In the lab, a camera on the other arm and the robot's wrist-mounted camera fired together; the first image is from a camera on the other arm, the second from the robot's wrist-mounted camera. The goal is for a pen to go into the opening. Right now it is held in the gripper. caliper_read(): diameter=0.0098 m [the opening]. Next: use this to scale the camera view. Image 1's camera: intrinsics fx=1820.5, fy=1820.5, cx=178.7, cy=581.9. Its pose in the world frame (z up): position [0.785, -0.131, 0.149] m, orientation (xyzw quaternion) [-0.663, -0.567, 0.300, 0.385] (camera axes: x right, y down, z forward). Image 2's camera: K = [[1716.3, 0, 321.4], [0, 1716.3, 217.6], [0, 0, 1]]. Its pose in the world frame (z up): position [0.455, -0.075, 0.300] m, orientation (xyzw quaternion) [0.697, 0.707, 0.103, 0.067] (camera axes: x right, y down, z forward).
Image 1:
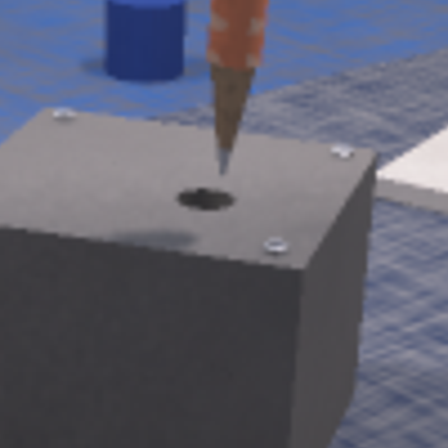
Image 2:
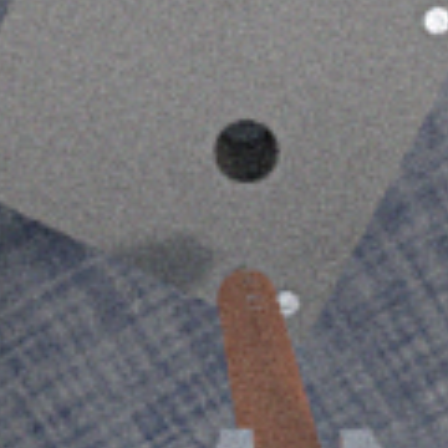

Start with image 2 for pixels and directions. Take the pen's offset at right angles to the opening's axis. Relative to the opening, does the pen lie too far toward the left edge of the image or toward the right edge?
It lies too far toward the left edge.
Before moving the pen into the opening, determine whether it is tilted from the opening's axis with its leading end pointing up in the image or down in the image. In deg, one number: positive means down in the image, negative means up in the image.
1.2
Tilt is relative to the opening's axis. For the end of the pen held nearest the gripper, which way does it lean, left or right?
right
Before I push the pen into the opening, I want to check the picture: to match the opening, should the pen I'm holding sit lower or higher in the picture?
higher
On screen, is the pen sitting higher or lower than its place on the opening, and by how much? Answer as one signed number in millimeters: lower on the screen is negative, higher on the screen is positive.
-15.3 mm
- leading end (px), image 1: (222, 175)
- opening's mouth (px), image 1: (206, 199)
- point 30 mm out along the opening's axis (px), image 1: (215, 11)
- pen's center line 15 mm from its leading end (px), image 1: (232, 76)
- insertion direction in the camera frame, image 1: [-0.04, 0.85, 0.52]
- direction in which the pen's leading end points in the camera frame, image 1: [-0.09, 0.86, 0.50]
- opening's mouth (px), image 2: (246, 151)
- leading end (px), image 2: (239, 267)
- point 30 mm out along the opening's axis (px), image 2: (247, 197)
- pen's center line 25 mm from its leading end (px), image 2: (250, 313)
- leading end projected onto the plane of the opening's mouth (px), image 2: (239, 250)
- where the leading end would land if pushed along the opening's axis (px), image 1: (219, 233)
